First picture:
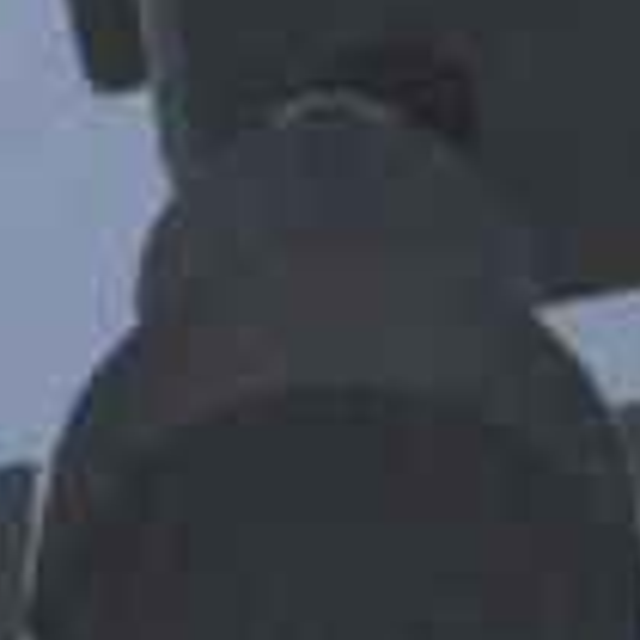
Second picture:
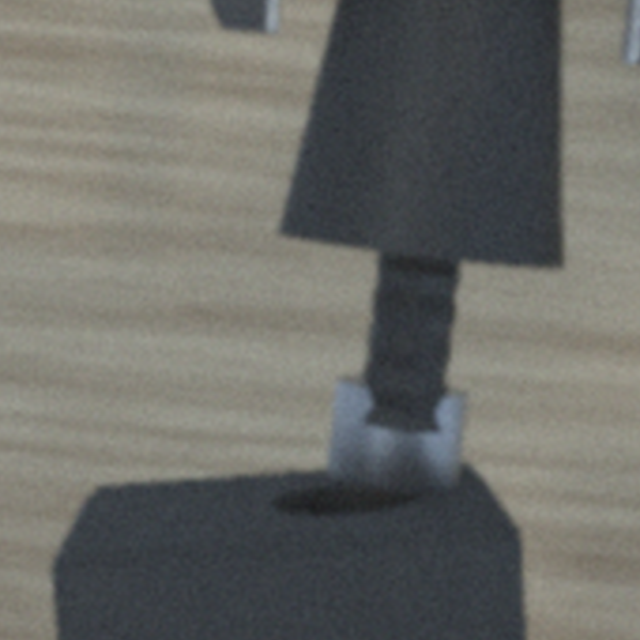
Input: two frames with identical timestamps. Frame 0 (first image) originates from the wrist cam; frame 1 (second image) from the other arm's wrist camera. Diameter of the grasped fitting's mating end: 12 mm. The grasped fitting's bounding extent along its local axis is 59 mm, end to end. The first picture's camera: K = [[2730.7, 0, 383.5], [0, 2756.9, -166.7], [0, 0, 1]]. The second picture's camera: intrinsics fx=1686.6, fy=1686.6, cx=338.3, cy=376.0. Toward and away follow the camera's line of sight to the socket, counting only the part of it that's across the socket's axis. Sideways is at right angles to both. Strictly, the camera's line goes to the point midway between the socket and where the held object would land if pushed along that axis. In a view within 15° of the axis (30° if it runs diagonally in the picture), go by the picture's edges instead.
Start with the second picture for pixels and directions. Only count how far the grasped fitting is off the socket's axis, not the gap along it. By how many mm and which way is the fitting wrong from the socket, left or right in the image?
4.2 mm right
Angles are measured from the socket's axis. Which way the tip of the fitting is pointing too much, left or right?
It points too much to the left.
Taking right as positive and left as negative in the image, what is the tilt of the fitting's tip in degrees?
-10°
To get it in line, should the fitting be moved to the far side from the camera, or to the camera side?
To the camera side, 1.8 mm.
